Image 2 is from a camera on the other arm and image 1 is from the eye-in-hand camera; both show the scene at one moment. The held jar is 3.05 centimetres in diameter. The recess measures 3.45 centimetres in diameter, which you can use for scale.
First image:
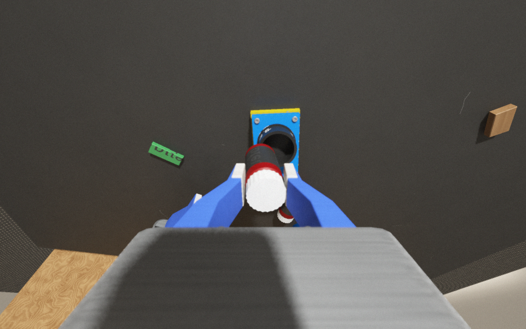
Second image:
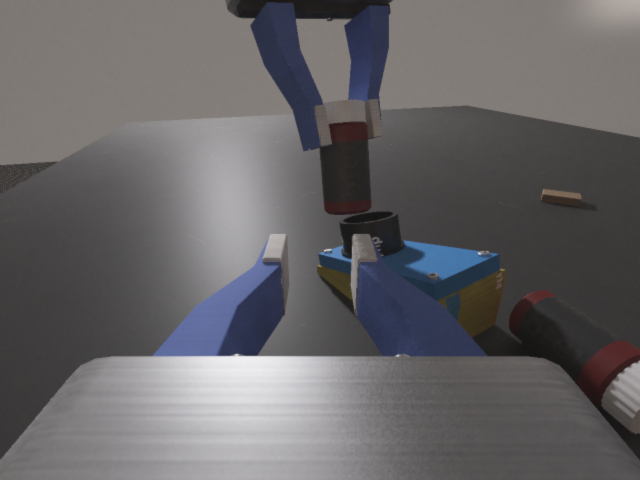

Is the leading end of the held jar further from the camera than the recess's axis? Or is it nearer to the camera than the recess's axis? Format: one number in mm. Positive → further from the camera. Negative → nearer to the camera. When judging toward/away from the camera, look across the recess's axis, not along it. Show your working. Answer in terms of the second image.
The second image: leading end at [348, 211], recess at [368, 216]
The first image: leading end at [260, 157], recess at [277, 149]
Let g be the gap along the axis, d the offset away from the second image's camera, and s the offset to the right in the second image
s ≈ -12.5 mm
In the second image it looks 5.5 mm out along the axis: 0.98 g + 0.18 d = 5.5
In the first image it looks -18.8 mm across the axis (right is positive): 0.72 d + 0.69 s = -18.8
Solving: g = 8.2 mm, d = -14.1 mm
So: -14.1
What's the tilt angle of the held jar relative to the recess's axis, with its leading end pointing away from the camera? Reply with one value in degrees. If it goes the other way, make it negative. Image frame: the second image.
-1
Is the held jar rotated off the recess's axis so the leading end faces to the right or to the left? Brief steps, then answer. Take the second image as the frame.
Leading end at [348, 211]
50 mm back along its center line: [342, 131]
If it were straight, that would be at [335, 132]
The difference has a component of 7.1 px to the right
At about 1.62 px/mm, that's 7.1 / 1.62 = 4.4 mm
Its back end leans asin(4.4 / 50) = 5° that way, so its leading end points to the left
So: Left
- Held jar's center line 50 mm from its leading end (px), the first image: [264, 183]
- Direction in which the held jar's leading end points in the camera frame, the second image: [0.08, 0.97, 0.21]
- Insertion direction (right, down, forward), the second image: [0.17, 0.96, 0.22]
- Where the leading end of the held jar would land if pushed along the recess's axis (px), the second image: [349, 223]
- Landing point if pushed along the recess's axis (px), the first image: [260, 154]
